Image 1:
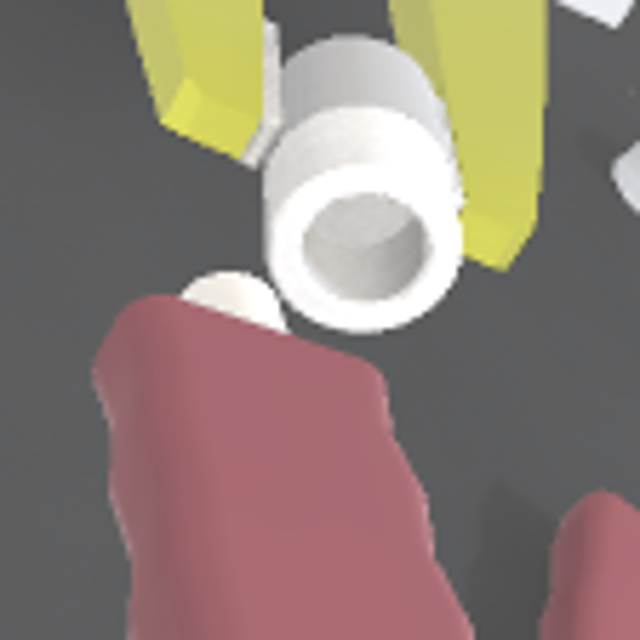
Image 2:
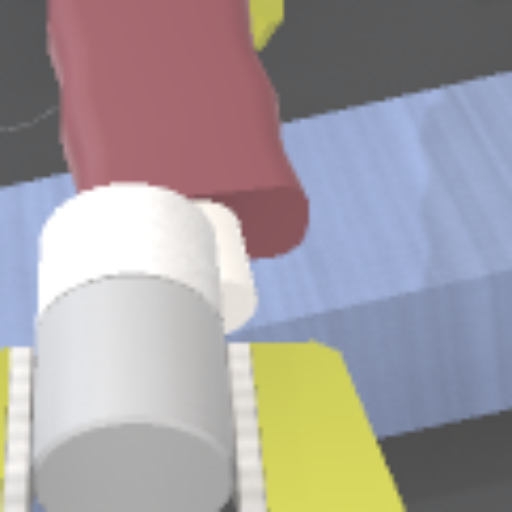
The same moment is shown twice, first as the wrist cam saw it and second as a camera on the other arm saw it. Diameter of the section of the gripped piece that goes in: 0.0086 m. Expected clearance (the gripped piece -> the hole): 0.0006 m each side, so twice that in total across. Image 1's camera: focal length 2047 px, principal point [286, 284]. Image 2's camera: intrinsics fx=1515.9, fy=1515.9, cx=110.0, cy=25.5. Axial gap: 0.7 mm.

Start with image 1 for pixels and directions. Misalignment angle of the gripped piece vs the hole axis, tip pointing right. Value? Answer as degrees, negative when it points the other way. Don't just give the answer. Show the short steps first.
Tip at [225, 316]
30 mm back along its center line: [284, 556]
If it were straight, that would be at [224, 560]
The difference has a component of 60.7 px right
At about 15.21 px/mm, that's 60.7 / 15.21 = 4.0 mm
Its rear end leans asin(4.0 / 30) = 8° that way, so its tip points left
Answer: -8

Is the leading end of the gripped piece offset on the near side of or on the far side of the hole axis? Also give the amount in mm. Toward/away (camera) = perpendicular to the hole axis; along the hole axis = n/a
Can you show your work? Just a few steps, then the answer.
Image 1: tip at [225, 316], hole at [364, 253]
Image 2: tip at [211, 310], hole at [128, 244]
Let g be the gap along the axis, d the offset away from image 1's camera, and s the offset to the right in image 1
s ≈ -11.0 mm
In image 1 it looks 3.8 mm out along the axis: 0.52 g + 0.85 d + 0.06 s = 3.8
In image 2 it looks -6.1 mm out along the axis: 0.73 g - 0.6 d + 0.34 s = -6.1
Solving: g = 0.7 mm, d = 4.8 mm
Answer: Far side, 4.8 mm
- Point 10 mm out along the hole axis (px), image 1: [371, 322]
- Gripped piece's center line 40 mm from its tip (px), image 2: [146, 18]
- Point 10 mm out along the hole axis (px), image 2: [126, 163]
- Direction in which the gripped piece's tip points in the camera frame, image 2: [0.13, 0.66, -0.74]
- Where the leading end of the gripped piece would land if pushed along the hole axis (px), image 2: [211, 316]
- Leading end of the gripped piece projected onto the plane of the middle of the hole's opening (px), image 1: [225, 311]
